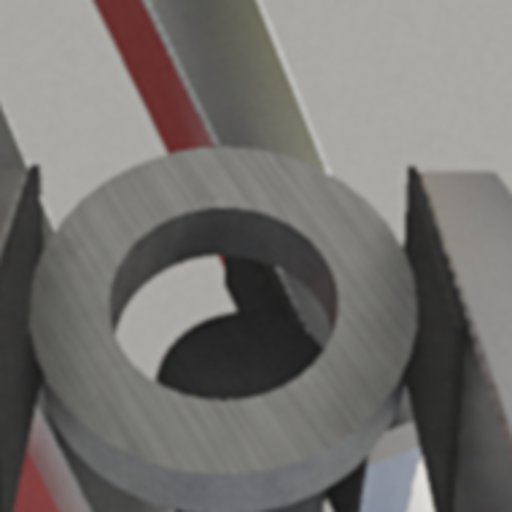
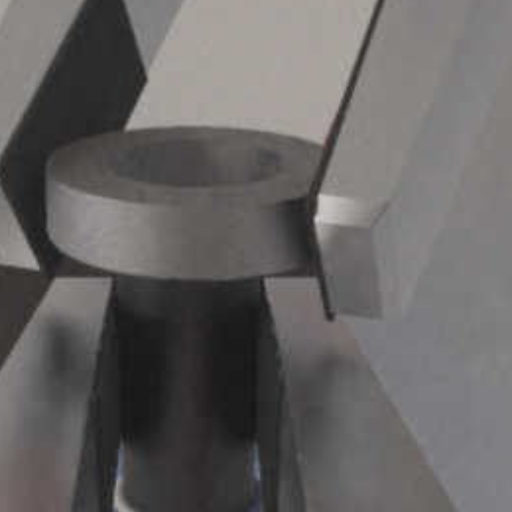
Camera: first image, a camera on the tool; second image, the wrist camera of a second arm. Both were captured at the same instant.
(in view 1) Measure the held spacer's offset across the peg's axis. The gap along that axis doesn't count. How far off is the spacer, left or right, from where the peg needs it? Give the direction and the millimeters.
1.8 mm left
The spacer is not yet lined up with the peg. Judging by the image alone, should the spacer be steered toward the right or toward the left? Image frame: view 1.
Toward the right
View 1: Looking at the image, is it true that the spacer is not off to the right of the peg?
Yes
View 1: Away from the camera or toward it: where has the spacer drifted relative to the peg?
Away from it
